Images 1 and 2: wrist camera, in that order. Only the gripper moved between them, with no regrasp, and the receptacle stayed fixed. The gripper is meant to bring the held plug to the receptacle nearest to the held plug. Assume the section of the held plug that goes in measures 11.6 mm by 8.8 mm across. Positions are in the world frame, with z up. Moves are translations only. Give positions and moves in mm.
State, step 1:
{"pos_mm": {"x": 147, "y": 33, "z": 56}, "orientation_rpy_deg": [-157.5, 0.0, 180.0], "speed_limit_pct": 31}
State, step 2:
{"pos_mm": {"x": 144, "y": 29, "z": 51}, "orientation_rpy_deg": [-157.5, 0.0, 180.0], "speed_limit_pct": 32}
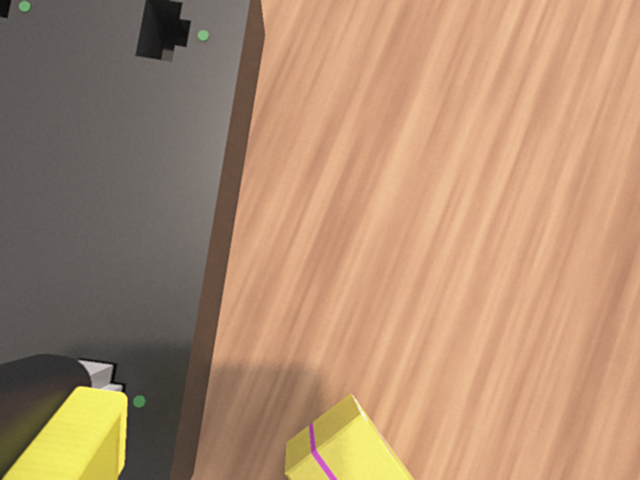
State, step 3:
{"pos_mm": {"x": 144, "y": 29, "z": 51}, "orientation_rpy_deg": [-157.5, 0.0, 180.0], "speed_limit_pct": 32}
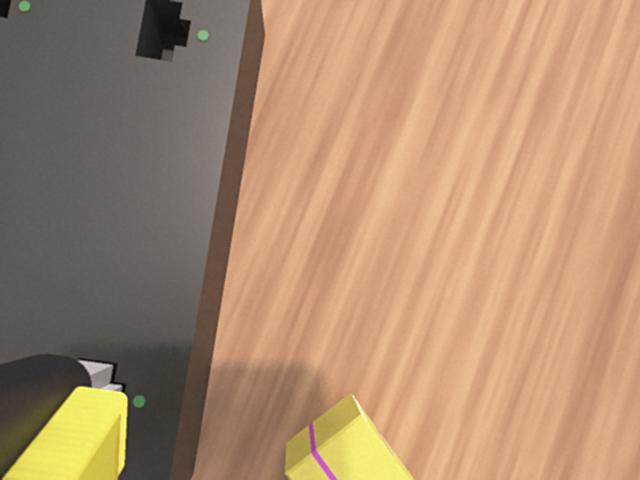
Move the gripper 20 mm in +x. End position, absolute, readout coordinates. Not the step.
{"x": 164, "y": 29, "z": 51}
